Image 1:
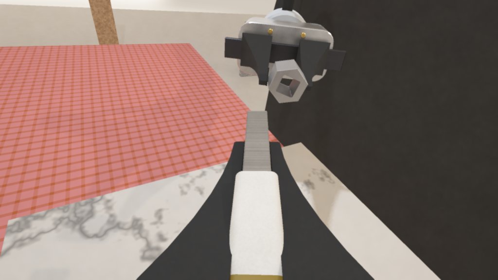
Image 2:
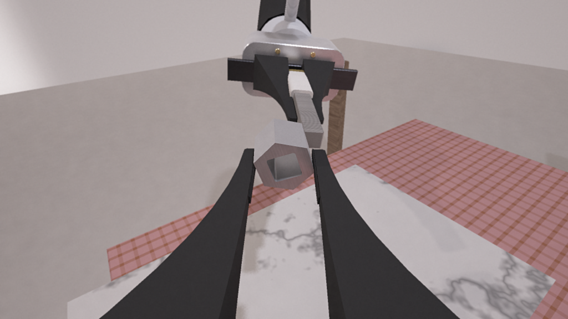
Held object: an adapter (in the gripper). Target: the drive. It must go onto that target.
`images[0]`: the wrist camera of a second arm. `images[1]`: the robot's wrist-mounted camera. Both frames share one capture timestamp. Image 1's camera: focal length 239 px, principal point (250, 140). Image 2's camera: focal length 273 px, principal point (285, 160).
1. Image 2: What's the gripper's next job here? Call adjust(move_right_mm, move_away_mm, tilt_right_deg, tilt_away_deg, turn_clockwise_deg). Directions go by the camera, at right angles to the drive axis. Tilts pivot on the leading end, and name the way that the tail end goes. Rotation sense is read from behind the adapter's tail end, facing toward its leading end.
adjust(16.6, 18.7, 1, 0, 23)
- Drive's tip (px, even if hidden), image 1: (257, 118)
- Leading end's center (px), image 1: (288, 86)
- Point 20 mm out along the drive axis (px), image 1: (257, 105)
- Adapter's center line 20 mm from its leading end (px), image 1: (285, 77)
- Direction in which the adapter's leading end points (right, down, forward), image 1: [-0.04, 0.56, -0.83]
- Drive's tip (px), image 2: (312, 140)
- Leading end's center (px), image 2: (282, 141)
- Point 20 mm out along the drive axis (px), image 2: (317, 158)
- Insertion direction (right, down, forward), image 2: [-0.07, -0.58, 0.81]
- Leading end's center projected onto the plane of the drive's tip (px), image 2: (279, 119)
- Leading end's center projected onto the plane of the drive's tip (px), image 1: (292, 101)
